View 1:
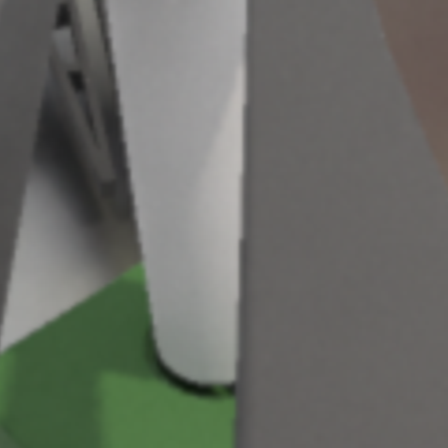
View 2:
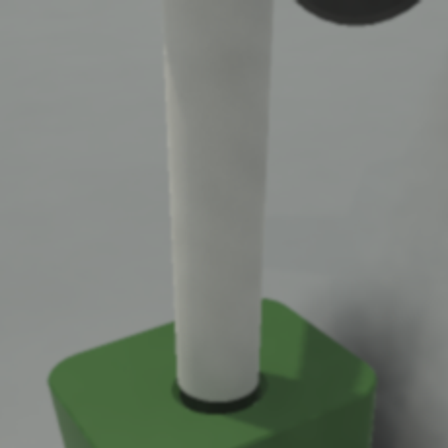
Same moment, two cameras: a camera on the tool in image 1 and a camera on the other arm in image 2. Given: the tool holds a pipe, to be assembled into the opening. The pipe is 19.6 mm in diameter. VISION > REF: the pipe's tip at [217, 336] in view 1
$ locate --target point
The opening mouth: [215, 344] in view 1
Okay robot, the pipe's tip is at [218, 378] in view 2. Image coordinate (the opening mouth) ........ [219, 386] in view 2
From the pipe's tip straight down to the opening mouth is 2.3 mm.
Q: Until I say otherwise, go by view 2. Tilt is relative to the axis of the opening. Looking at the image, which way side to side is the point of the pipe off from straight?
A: Left
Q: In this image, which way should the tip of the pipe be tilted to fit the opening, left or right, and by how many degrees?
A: Right, 4 degrees
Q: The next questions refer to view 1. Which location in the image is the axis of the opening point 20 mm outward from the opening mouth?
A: [215, 266]
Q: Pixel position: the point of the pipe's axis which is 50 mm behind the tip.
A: [194, 116]
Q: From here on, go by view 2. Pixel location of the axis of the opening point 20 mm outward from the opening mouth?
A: [213, 313]
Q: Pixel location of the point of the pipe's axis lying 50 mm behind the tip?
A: [217, 167]
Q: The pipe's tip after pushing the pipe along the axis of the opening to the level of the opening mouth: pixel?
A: [218, 385]
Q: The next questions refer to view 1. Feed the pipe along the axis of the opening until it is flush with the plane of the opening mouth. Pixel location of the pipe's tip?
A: [217, 344]
